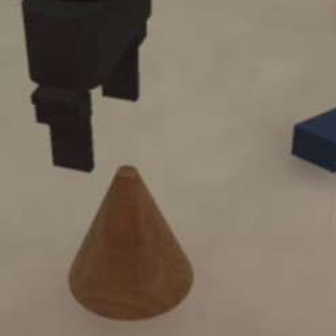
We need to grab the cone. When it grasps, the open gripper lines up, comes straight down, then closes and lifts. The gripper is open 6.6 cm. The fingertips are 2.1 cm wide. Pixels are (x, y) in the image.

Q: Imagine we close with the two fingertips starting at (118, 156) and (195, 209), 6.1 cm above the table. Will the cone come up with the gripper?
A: No
